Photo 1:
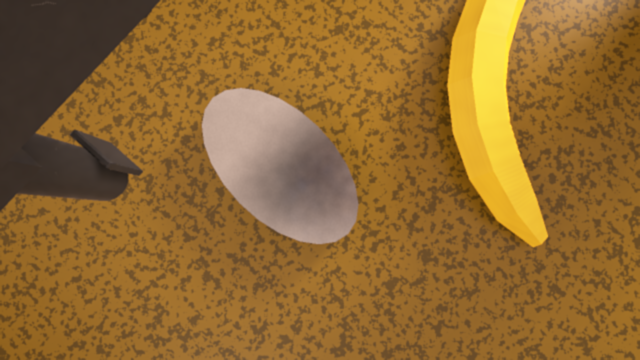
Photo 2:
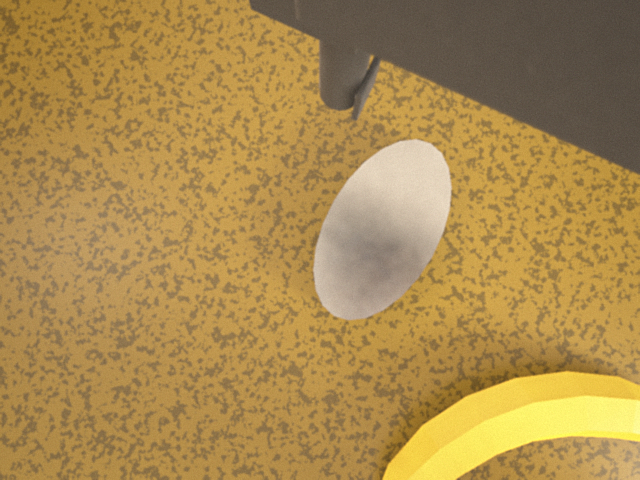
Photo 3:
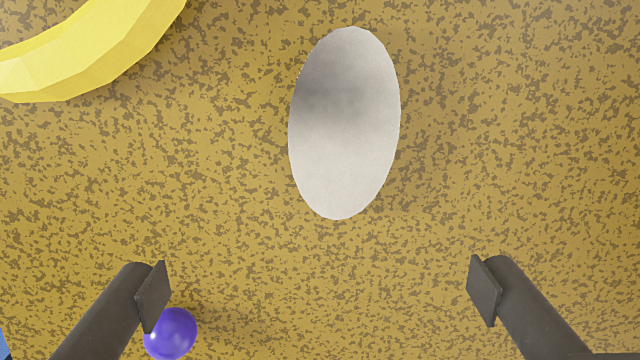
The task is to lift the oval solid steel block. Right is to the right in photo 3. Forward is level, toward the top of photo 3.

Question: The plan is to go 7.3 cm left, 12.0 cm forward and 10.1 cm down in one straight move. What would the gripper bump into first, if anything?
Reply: Nothing
